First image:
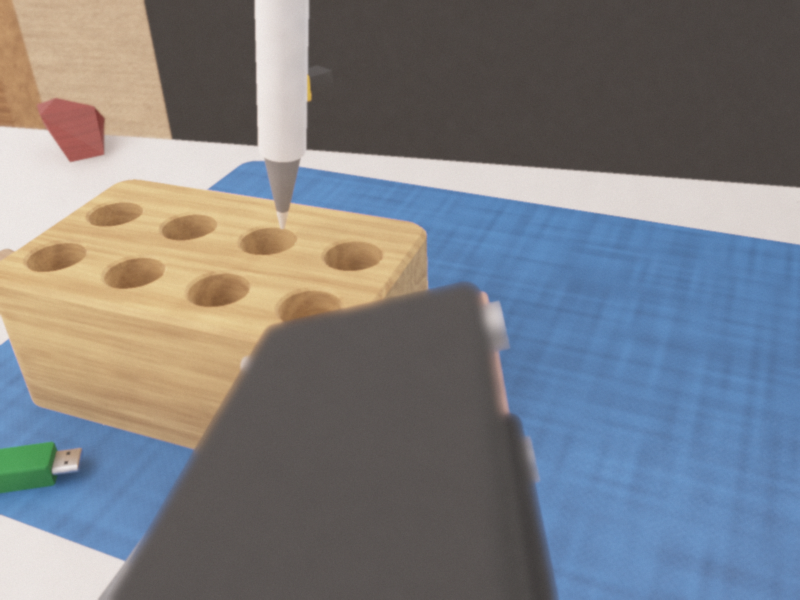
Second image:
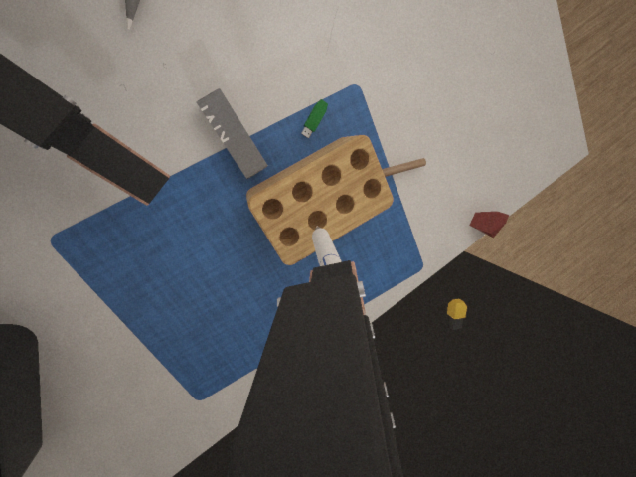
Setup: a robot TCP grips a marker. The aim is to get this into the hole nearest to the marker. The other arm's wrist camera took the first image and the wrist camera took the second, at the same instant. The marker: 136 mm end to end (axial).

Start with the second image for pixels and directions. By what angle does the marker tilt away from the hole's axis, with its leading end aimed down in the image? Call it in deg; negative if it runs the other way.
-1.5
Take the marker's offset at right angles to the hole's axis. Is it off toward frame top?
No
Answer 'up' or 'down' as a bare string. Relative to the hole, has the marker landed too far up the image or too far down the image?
down
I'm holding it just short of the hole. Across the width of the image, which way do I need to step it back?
To the right.
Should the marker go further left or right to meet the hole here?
right
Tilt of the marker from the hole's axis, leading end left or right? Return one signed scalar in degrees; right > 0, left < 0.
9.2
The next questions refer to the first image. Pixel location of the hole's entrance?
(268, 239)
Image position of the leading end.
(282, 227)
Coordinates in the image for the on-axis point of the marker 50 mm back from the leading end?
(282, 66)
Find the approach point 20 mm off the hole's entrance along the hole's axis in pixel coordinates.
(259, 176)
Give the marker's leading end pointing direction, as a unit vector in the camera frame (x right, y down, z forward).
[-0.09, 0.76, 0.64]
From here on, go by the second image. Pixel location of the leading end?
(316, 226)
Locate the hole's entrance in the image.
(317, 220)
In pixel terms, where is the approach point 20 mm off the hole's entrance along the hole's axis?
(324, 226)
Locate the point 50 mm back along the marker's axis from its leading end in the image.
(324, 247)
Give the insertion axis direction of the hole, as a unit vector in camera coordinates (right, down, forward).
[-0.26, -0.28, 0.92]
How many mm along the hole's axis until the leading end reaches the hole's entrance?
2.7 mm
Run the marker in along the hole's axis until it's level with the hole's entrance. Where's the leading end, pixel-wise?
(316, 225)
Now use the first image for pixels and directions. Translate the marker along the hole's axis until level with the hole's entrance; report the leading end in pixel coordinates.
(283, 235)
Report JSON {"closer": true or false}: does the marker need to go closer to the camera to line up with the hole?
{"closer": true}
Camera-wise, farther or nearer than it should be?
Farther
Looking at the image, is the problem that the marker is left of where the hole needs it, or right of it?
It's right of it.
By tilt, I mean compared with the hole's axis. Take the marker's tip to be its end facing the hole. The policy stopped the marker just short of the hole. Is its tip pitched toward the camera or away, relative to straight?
Its tip is pitched away from the camera.
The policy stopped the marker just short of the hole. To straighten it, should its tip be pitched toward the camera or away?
Its tip should be pitched toward the camera.
